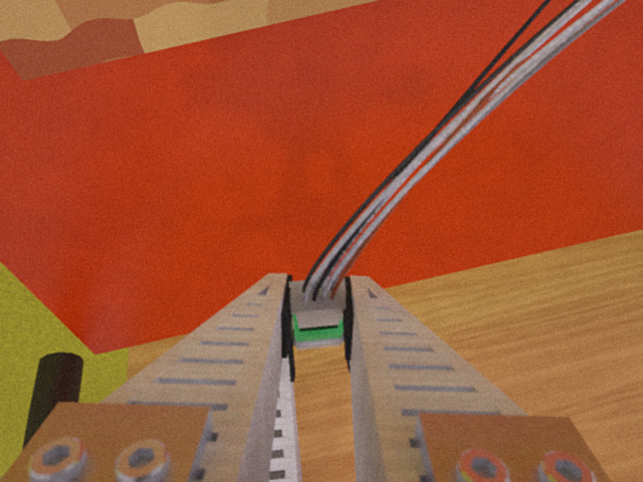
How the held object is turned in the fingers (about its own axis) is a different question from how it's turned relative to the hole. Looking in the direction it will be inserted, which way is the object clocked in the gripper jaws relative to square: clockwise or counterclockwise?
Counterclockwise
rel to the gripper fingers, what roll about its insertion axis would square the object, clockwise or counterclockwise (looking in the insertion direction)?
clockwise
